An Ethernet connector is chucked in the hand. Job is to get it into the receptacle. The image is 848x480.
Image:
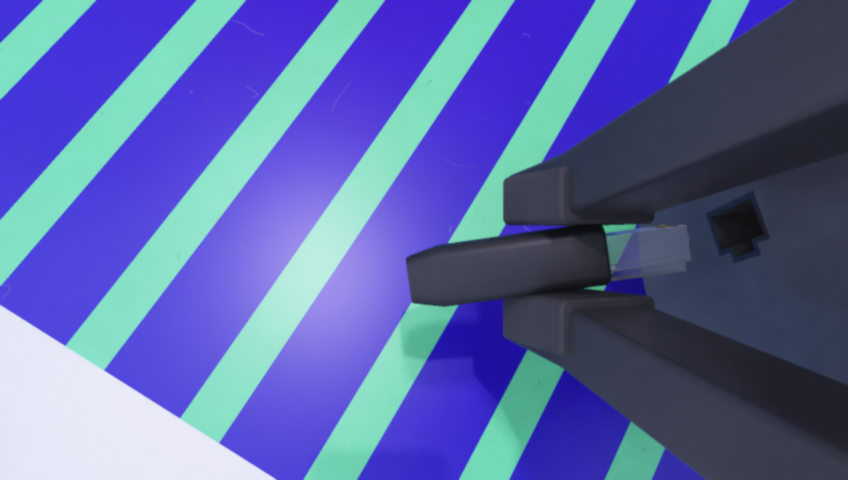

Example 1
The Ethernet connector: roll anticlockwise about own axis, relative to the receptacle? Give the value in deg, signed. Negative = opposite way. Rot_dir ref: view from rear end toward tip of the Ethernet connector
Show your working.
Across its tip, its midline runs from [675, 219] to [681, 264]
Matched to the receptacle, that would run from [673, 219] to [683, 263]
So it's rolled about 14° clockwise
So: -14
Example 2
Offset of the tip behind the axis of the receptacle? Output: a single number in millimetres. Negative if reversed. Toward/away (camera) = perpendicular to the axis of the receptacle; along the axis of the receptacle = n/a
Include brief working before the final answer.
Tip at [678, 241], receptacle at [735, 225]
Gap along the axis ≈ 10.2 mm
Pushed straight in, it lands at [725, 233]
Its miss has a component of 11.9 px away from the viewer
Scale that way ≈ 3.61 px/mm
Offset = 11.9 / 3.61 = 3.3 mm
So: 3.3
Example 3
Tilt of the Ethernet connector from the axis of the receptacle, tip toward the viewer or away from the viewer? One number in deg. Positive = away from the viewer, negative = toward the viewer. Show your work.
If it were straight, the Ethernet connector would be seen about 56° from end-on
It's seen about 70° from end-on
Its rear end leans 70 - 56 = 14° away from the viewer, so its tip points toward the viewer
So: -14
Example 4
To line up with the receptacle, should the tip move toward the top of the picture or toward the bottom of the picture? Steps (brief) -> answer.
Tip at [678, 241], receptacle at [735, 225]
Gap along the axis ≈ 10.2 mm
Pushed straight in, it lands at [725, 233]
Its miss has a component of 6.0 px toward the bottom of the picture
Scale that way ≈ 5.19 px/mm
Offset = 6.0 / 5.19 = 1.2 mm
So: up
